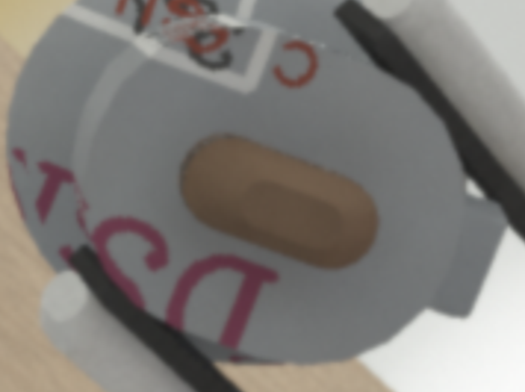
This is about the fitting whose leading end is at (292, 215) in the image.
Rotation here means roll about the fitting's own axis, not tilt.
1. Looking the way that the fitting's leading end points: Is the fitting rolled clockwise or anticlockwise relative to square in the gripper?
clockwise

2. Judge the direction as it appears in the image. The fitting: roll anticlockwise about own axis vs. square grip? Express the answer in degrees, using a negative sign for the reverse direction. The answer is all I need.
26

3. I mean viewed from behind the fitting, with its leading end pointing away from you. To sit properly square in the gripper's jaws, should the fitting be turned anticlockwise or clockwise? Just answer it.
anticlockwise
